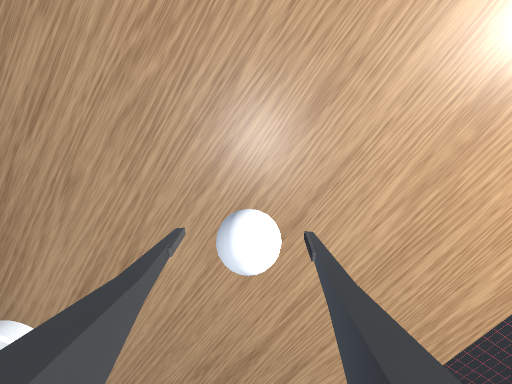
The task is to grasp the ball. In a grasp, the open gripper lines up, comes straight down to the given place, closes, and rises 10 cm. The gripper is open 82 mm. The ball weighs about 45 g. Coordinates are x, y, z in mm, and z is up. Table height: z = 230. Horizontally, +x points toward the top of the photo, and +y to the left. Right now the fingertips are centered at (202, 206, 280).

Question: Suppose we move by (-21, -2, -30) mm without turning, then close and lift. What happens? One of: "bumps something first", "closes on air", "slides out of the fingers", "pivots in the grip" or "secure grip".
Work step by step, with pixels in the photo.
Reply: Open fingertips: (201, 237) and (299, 240)
Their height above the table: 20 mm
Way in: clear.
The fingers overlap it by 33 mm from their tips.
Width at the pads: 52 mm
Once gripped, the pads press on it head-on.
Weight: about 45 g
Center of mass: (248, 241), 1 mm horizontally from the middle of where it's gripped
The pads can hold that.
Answer: secure grip

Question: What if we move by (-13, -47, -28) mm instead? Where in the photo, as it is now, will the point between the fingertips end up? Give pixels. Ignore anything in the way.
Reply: (305, 232)

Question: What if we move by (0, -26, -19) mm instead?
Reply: (280, 221)

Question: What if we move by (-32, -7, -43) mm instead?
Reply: (256, 242)

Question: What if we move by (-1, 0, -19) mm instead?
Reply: (246, 222)
